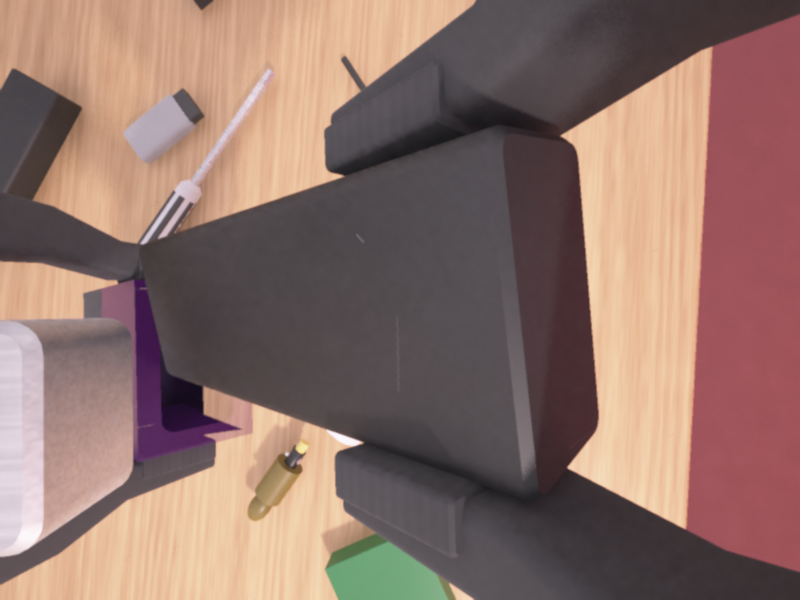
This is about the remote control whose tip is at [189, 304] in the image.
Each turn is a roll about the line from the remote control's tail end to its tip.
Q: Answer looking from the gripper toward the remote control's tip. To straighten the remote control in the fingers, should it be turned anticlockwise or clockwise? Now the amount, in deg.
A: 11 degrees clockwise
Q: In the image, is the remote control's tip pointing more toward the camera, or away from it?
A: away
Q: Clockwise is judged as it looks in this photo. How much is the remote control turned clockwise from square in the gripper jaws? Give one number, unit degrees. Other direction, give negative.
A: -11
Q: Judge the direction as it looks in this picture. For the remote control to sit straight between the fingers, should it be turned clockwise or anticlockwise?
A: clockwise
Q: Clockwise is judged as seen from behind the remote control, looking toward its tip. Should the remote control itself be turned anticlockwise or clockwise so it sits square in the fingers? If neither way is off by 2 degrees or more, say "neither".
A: clockwise
